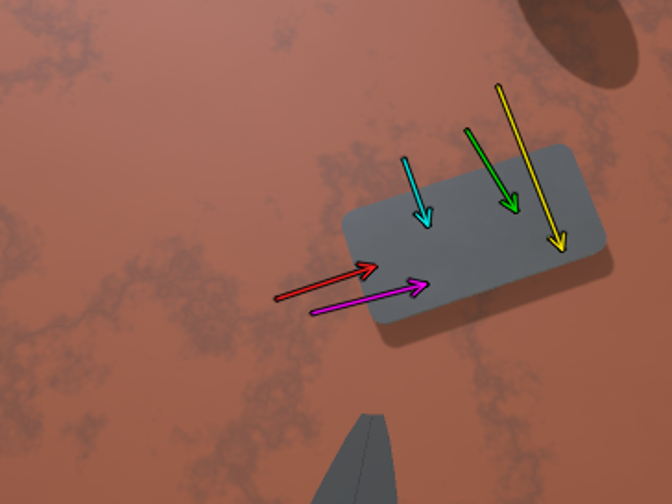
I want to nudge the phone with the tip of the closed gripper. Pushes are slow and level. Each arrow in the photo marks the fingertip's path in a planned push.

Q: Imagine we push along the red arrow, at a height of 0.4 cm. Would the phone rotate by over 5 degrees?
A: No
